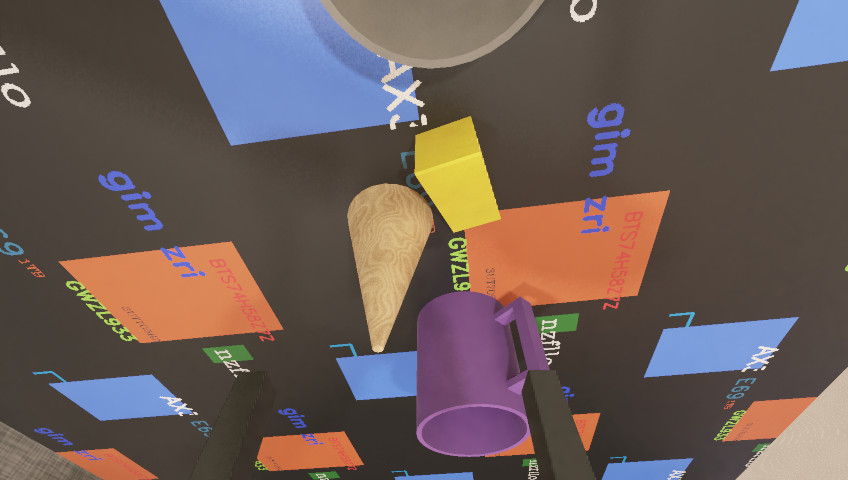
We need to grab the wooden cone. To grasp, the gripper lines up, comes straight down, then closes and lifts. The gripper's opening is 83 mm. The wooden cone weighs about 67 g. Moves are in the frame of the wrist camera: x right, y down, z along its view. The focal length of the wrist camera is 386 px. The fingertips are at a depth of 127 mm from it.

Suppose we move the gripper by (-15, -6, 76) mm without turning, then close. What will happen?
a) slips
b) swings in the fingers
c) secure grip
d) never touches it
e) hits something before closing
c
